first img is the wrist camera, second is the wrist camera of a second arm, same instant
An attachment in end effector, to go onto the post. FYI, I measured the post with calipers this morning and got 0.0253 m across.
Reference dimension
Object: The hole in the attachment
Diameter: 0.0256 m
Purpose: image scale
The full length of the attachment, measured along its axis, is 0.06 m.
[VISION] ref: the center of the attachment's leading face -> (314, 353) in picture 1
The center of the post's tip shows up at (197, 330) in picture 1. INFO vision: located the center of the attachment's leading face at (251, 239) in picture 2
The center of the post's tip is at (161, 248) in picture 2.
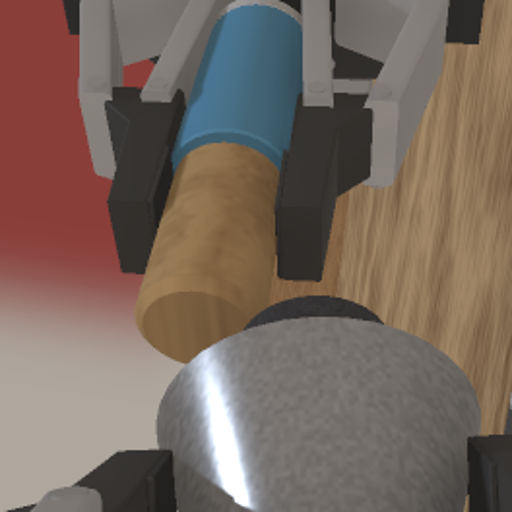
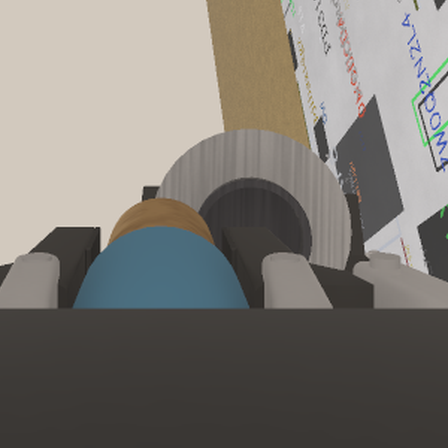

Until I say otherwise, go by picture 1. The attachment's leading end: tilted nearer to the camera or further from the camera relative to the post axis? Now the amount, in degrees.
4.8 deg further
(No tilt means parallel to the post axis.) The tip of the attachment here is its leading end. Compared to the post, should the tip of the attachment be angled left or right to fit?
Right.
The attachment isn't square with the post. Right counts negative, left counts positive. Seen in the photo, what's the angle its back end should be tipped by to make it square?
5.0°
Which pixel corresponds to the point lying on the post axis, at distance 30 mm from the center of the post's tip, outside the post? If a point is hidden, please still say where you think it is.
(168, 464)
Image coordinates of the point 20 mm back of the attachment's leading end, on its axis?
(318, 436)
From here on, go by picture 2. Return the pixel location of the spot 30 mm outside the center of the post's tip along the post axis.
(161, 224)
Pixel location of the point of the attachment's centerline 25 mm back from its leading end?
(249, 226)
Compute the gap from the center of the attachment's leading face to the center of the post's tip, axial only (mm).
2.8
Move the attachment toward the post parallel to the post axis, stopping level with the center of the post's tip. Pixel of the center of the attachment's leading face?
(253, 241)
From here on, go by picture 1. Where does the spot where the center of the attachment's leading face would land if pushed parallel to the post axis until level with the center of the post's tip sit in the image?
(315, 342)
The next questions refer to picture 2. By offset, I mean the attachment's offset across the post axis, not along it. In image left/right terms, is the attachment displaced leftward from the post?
No
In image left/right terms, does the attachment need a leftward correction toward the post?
Yes
